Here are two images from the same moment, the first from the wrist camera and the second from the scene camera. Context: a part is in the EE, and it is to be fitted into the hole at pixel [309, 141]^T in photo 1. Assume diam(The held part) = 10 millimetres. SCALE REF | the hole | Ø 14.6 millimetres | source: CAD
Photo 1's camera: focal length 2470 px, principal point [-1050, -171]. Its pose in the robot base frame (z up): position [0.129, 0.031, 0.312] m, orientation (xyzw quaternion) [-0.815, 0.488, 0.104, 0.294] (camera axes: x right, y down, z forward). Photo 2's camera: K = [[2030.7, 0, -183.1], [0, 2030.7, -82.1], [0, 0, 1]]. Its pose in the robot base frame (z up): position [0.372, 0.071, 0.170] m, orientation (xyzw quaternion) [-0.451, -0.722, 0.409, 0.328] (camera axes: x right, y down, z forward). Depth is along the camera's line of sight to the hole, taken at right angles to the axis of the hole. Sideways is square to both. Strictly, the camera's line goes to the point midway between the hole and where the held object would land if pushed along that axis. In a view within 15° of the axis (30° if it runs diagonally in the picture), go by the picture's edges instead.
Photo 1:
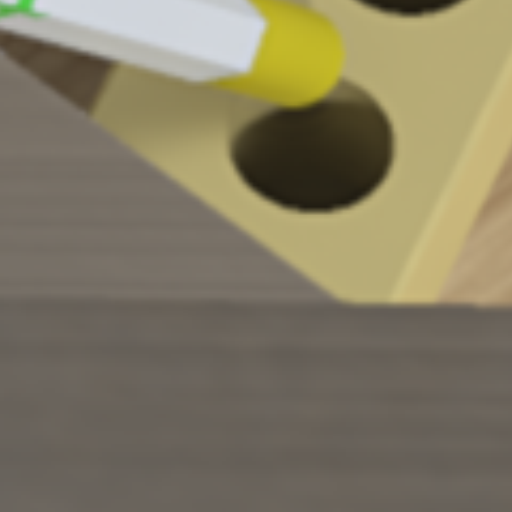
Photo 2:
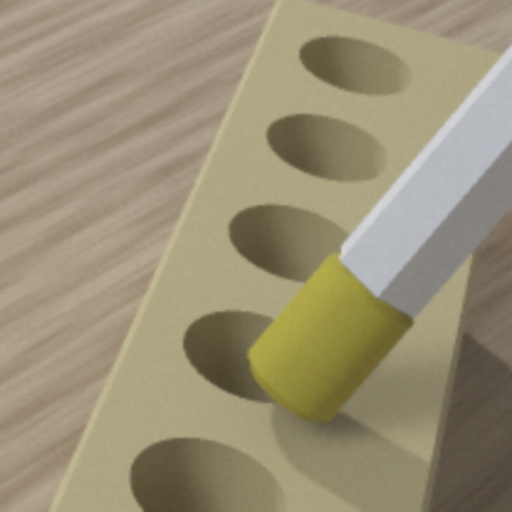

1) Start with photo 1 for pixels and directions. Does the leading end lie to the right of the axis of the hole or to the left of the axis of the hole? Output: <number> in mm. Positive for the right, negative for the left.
0

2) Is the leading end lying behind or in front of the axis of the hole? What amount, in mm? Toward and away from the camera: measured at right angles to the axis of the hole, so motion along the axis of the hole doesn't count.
Behind, 8 mm

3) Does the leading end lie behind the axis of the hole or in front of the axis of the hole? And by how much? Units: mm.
Behind, 8 mm

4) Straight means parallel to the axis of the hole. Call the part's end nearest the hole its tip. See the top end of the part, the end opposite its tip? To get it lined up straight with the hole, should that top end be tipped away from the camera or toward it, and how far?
Away from the camera, 7 degrees.

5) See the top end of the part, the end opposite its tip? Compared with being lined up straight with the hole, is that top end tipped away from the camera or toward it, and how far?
Toward the camera, 7 degrees.
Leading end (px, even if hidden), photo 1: [299, 57]
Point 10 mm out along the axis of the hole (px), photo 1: [308, 112]
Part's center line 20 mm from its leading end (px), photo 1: [182, 23]
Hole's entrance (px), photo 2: [254, 355]
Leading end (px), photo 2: [283, 391]
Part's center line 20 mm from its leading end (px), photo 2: [414, 239]
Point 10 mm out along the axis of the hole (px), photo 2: [275, 276]
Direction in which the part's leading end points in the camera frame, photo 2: [-0.56, 0.79, 0.26]
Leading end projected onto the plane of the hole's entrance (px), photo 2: [279, 408]
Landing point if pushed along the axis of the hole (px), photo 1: [299, 64]
